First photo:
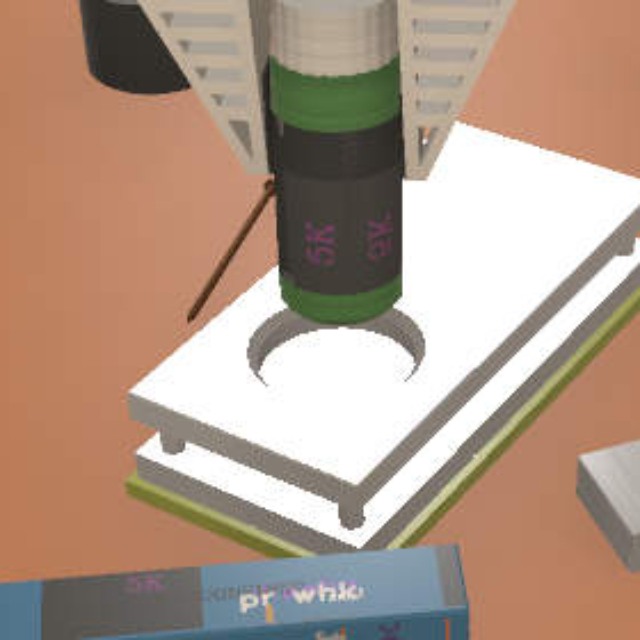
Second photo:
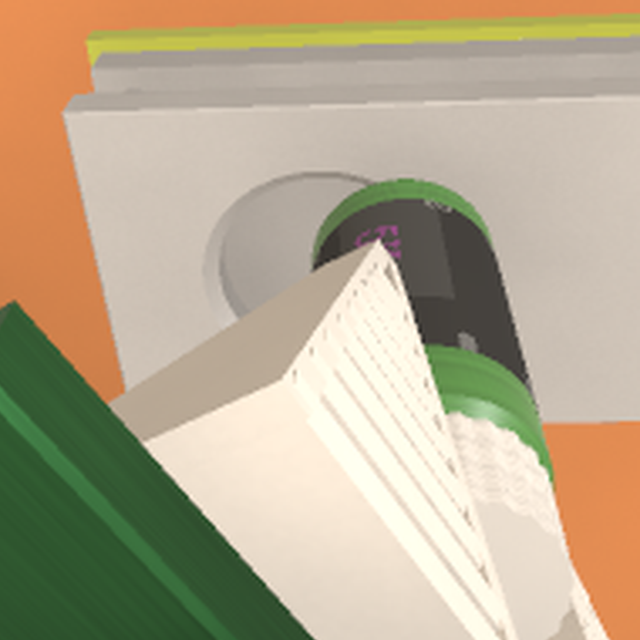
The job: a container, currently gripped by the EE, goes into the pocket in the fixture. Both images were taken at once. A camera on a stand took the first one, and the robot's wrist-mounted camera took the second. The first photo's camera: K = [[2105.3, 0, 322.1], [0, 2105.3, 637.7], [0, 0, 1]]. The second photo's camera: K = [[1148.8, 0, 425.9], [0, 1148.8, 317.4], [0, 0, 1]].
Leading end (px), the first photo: [341, 298]
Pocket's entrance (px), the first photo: [336, 348]
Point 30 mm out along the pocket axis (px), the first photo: [329, 217]
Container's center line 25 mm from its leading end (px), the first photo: [338, 184]
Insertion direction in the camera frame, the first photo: [0.05, 0.71, 0.70]
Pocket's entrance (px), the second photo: [327, 283]
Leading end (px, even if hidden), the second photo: [402, 255]
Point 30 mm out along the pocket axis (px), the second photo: [307, 416]
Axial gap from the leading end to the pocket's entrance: 2.9 mm
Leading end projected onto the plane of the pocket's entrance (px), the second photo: [402, 244]
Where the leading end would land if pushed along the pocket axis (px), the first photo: [342, 310]
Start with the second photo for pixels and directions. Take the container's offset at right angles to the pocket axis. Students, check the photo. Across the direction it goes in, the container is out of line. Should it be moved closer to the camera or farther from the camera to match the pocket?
Farther
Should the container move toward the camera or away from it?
away
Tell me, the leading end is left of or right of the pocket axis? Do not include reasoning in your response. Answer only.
Right
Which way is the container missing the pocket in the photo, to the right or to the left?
It's missing it to the right.
